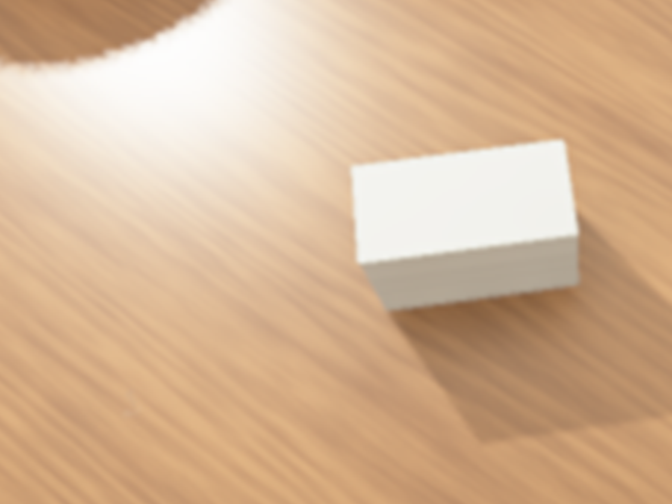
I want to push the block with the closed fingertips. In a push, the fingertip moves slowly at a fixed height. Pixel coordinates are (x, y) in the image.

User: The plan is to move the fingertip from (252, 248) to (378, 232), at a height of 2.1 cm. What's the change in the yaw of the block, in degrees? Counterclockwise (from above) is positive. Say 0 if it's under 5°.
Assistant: 0
